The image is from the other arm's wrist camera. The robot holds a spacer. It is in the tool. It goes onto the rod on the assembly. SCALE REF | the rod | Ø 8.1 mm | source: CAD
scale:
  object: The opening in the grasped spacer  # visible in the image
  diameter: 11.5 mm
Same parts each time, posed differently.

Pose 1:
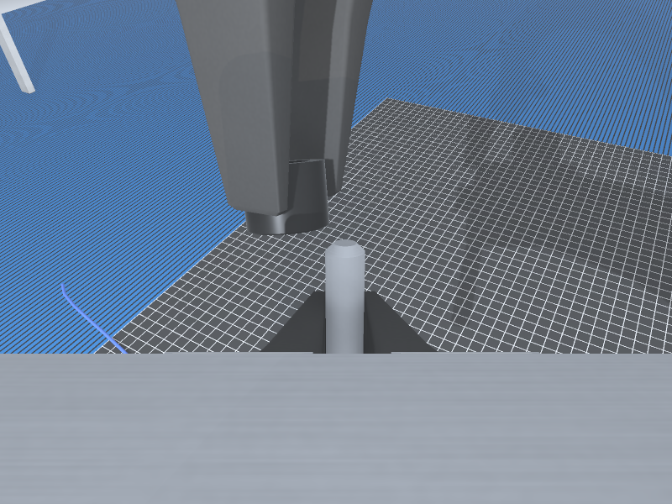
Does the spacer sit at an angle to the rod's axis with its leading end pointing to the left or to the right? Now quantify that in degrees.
4° right
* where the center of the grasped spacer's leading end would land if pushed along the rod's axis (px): (288, 233)
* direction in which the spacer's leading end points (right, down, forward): [0.07, 0.97, 0.22]
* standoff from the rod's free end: 1.3 mm

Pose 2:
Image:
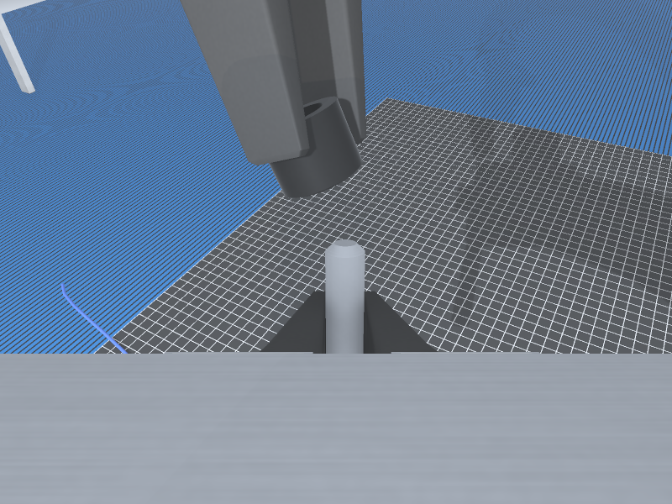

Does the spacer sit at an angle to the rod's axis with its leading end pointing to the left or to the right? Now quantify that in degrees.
23° right
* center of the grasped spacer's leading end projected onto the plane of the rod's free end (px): (323, 233)
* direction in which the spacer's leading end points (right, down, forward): [0.38, 0.83, 0.41]
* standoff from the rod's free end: 11.9 mm

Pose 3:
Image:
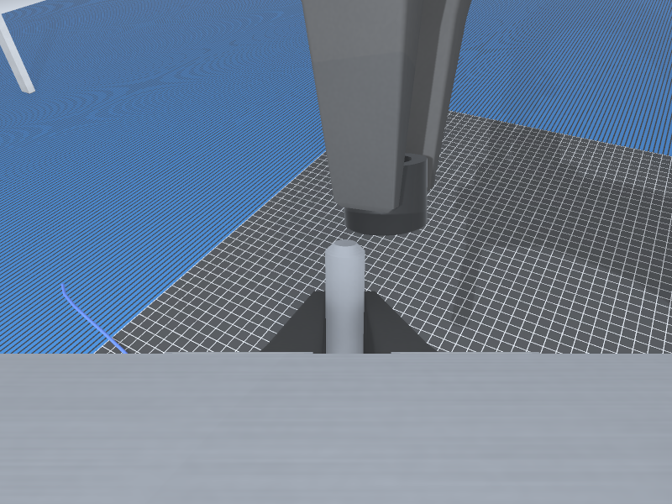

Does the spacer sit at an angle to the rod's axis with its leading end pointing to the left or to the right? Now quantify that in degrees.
3° right
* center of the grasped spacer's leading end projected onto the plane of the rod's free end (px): (385, 231)
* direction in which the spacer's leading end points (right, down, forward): [0.06, 0.94, 0.33]
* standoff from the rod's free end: 1.9 mm

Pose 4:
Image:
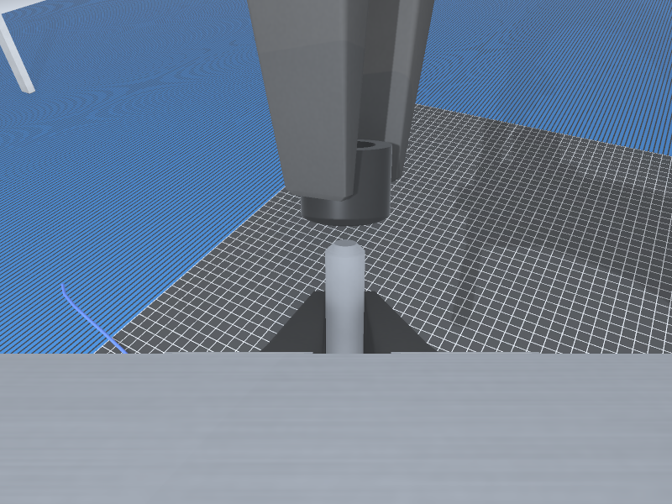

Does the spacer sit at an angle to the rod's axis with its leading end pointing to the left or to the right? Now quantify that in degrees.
0°
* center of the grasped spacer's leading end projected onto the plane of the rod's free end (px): (345, 242)
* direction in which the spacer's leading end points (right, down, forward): [0.00, 0.95, 0.32]
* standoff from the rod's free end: 5.9 mm

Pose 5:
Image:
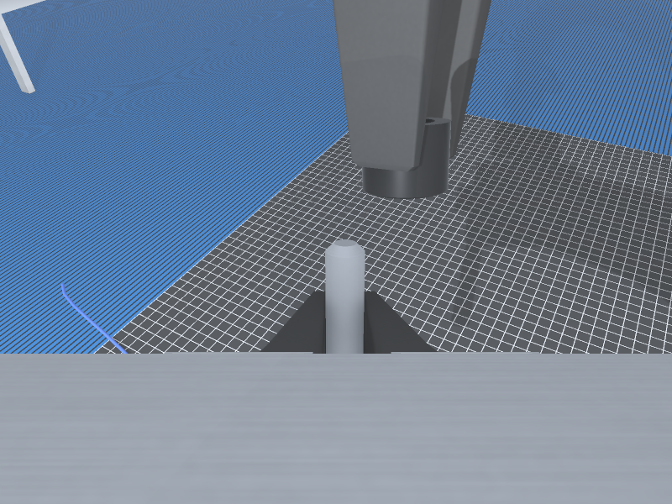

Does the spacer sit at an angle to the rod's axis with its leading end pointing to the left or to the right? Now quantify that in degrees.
2° right
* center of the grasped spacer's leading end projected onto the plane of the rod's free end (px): (402, 233)
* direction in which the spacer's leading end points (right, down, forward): [0.03, 0.94, 0.34]
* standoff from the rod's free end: 9.7 mm

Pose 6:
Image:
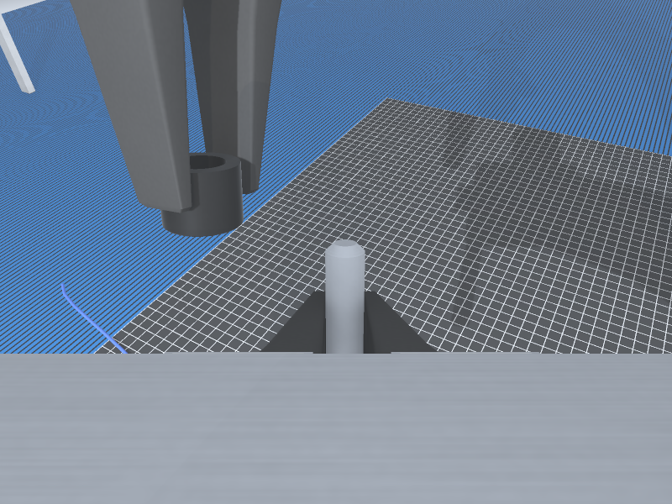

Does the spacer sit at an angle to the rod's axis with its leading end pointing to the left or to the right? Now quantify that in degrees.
1° left
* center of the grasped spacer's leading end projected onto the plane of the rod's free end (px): (204, 226)
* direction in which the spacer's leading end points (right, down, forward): [-0.03, 0.91, 0.41]
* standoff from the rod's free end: 1.0 mm

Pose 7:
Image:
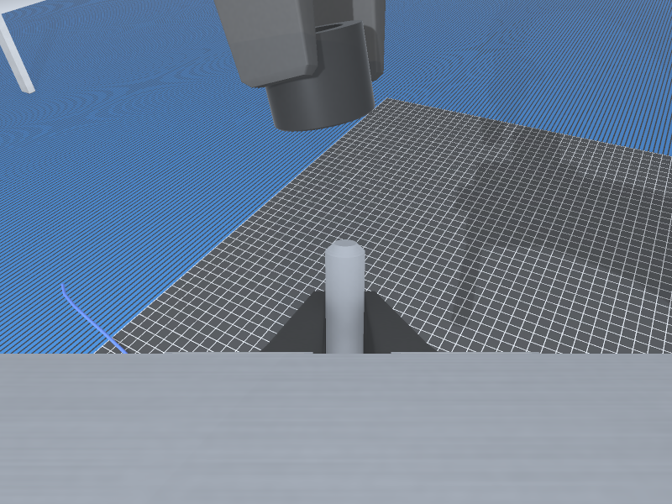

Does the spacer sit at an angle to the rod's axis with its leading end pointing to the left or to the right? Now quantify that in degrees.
11° right
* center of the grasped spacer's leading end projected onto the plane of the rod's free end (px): (325, 254)
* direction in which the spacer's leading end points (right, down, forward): [0.18, 0.87, 0.45]
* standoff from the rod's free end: 25.1 mm

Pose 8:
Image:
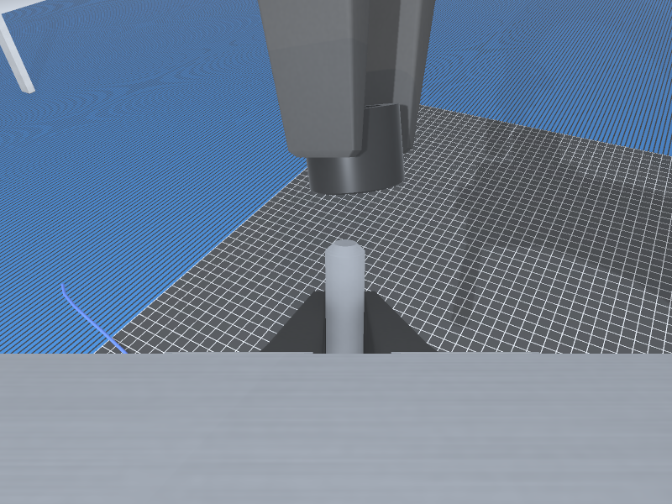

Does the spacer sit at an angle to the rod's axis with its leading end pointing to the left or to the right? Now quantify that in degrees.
6° right
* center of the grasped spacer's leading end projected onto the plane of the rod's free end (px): (356, 250)
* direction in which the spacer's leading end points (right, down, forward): [0.11, 0.95, 0.29]
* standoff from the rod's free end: 12.7 mm
